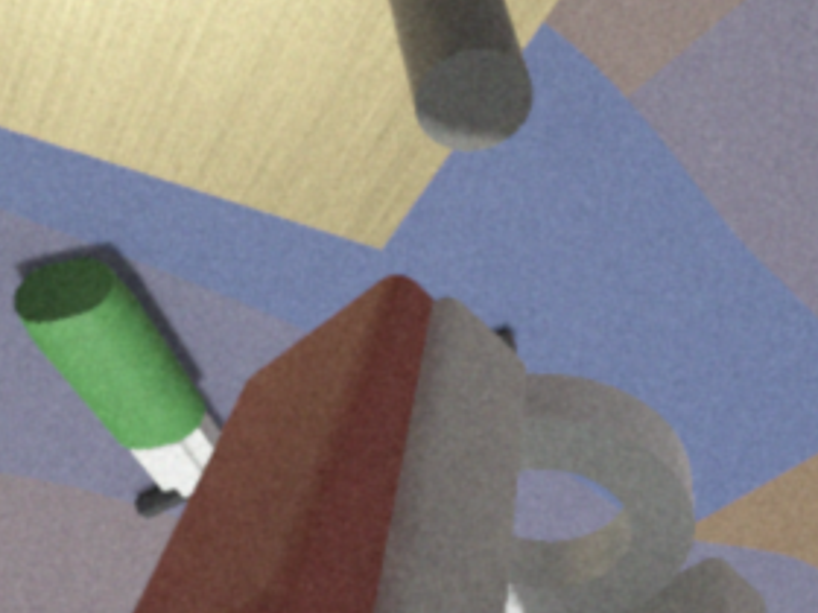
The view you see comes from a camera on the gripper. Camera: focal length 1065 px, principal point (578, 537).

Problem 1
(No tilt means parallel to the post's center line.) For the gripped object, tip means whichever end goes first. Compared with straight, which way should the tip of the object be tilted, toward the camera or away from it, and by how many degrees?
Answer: Toward the camera, 17°
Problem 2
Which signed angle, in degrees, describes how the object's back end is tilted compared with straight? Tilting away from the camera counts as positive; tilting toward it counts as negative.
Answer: -17°
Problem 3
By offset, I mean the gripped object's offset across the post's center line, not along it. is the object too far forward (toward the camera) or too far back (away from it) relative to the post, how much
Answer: too far back, 1.5 mm
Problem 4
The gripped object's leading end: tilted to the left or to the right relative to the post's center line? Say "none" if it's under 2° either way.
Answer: Right
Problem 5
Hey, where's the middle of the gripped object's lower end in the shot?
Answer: (546, 484)
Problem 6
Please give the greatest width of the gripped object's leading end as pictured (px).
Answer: 289 px
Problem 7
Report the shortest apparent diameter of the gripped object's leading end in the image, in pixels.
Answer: 206 px
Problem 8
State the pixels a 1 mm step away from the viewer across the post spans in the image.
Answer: 8.8
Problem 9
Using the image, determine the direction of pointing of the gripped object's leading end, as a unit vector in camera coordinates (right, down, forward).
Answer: [0.02, -0.73, 0.68]
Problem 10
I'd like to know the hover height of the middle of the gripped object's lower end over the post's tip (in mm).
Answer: 41.3 mm
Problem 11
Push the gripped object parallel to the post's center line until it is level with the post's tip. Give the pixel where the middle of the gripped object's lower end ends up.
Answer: (451, 122)
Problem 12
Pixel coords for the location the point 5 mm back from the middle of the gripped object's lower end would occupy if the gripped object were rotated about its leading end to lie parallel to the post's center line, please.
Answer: (561, 539)
